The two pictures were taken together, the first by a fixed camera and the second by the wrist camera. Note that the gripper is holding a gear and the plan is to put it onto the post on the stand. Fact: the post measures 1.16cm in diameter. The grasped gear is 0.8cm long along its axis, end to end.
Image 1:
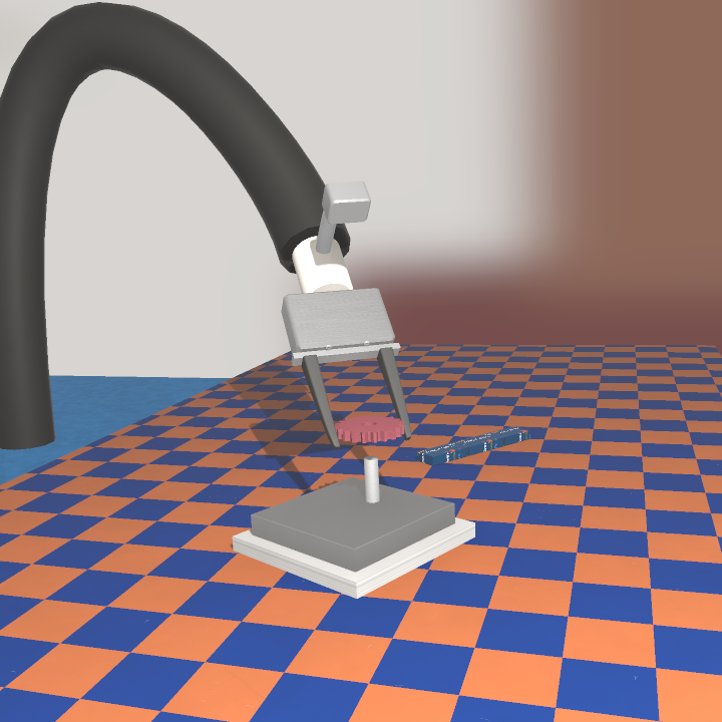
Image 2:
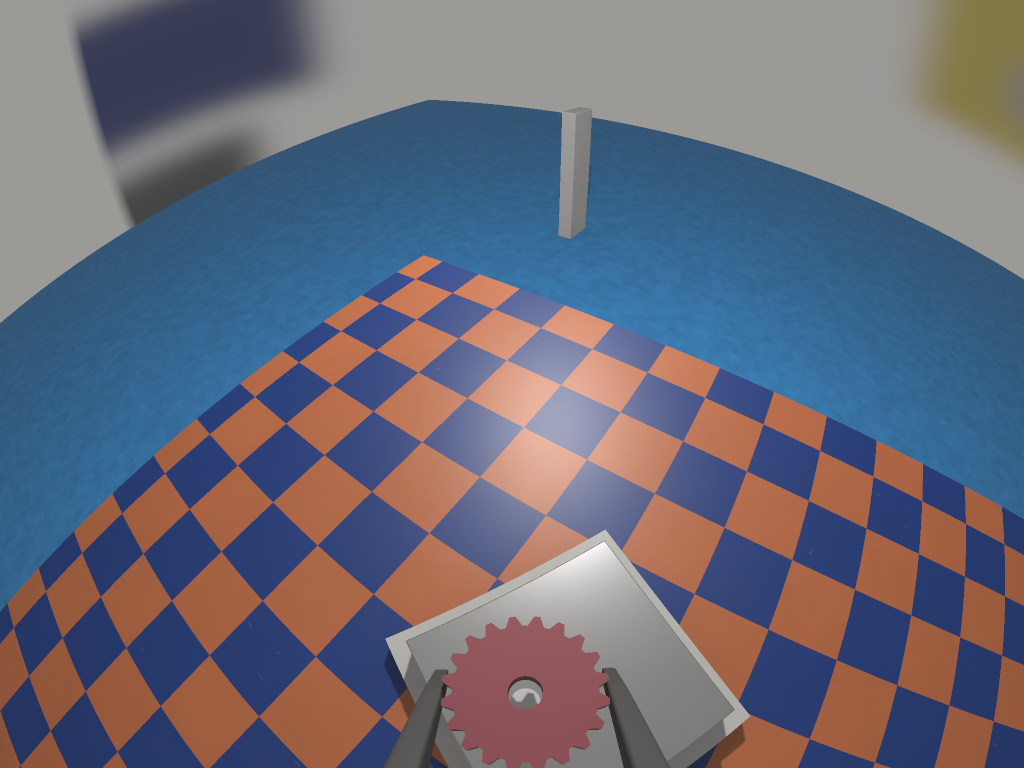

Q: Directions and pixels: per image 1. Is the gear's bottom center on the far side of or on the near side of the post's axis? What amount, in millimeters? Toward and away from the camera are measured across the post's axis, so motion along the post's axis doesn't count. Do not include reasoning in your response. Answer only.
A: far side, 0.1 mm
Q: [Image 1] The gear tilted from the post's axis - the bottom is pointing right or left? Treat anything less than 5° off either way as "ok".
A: ok
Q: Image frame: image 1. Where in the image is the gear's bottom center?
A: (369, 433)
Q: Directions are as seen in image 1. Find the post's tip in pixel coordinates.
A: (370, 458)
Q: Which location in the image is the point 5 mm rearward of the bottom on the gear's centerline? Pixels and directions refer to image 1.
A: (369, 427)
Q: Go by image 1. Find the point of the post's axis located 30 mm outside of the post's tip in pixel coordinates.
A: (369, 422)
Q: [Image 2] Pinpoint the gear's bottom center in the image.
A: (525, 695)
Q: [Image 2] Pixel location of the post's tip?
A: (525, 702)
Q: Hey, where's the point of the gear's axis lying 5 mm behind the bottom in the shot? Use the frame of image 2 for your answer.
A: (525, 693)
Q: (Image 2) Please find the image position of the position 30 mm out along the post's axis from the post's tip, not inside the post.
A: (525, 691)
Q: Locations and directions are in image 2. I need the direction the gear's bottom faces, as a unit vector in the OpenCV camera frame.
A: [0.02, 0.71, 0.71]
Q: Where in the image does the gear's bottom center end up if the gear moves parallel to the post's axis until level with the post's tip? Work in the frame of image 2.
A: (525, 702)
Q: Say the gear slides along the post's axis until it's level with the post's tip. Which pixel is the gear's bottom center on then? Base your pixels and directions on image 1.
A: (370, 458)
